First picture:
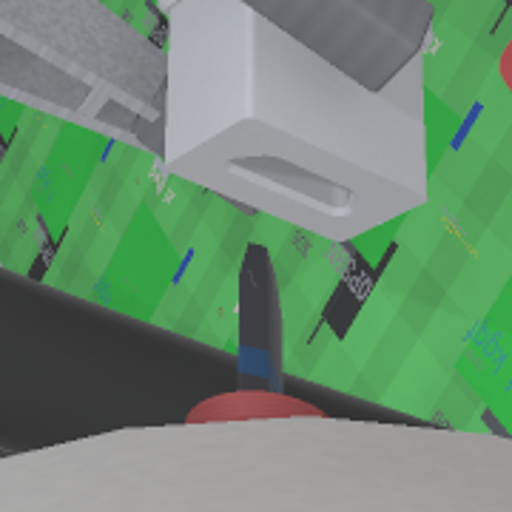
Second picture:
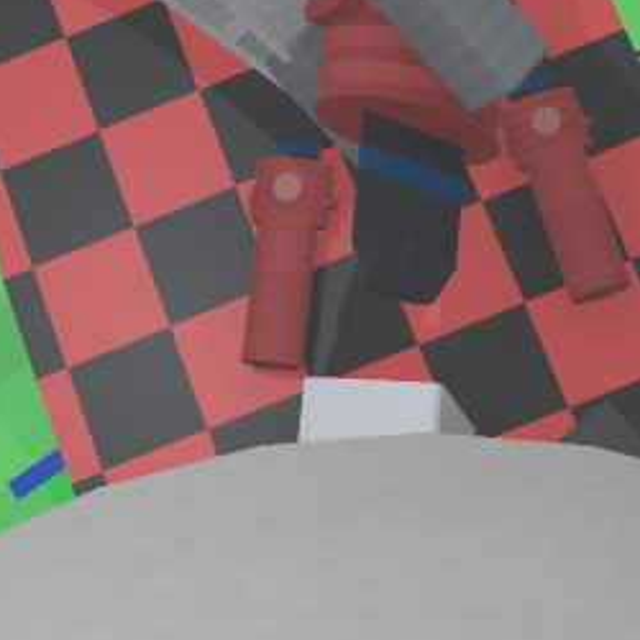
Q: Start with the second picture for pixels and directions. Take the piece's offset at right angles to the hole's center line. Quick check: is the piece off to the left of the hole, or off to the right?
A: It's off to the left.
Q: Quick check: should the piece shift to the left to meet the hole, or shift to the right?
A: It should shift to the right.
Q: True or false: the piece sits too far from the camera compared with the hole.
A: False
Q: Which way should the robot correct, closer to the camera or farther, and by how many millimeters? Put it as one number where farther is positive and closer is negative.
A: +5 mm
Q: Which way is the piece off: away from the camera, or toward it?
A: toward
